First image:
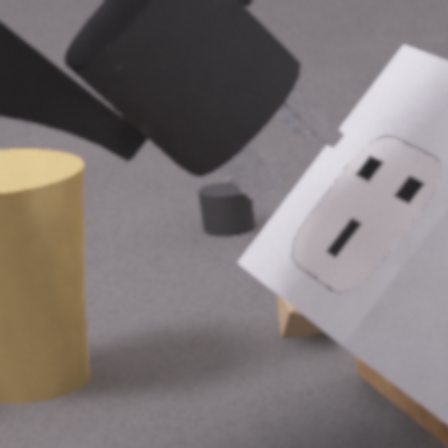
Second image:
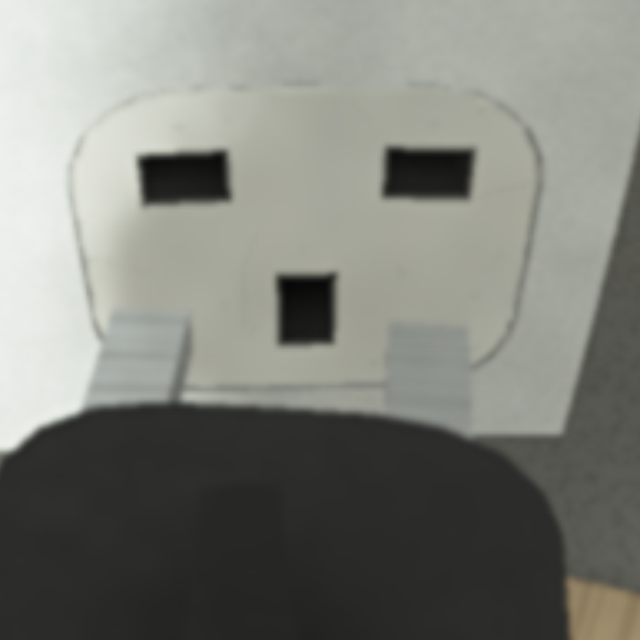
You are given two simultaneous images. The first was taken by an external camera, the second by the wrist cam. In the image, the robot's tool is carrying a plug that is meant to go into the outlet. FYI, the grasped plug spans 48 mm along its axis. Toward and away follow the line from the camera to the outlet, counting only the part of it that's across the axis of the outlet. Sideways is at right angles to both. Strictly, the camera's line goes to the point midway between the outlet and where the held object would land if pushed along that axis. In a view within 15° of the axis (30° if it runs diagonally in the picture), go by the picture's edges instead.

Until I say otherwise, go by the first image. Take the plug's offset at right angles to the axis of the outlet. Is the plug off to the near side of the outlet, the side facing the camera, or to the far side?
far
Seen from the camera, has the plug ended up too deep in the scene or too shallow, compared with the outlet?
Too deep
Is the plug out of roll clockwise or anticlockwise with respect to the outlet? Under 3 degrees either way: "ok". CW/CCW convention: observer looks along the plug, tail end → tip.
ok
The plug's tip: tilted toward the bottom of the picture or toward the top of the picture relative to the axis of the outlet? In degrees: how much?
3.7 degrees down
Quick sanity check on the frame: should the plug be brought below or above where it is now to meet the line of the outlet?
Above
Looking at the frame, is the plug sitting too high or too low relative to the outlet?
Too low
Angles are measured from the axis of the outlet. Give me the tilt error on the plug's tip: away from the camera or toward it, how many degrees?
Toward the camera, 7.2°
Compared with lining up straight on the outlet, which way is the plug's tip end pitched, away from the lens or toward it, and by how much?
Toward the lens, 7.2°
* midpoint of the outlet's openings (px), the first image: [363, 211]
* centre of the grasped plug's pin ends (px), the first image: [292, 166]
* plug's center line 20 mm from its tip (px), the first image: [224, 102]
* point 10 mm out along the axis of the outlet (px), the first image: [332, 185]
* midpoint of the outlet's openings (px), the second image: [306, 253]
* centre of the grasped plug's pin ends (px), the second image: [290, 415]
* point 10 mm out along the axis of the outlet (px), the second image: [311, 323]
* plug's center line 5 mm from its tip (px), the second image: [284, 457]
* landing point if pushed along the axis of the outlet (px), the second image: [284, 272]
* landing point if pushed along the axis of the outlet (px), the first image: [353, 217]
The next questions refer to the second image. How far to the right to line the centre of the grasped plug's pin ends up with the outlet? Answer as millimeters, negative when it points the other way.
2.3
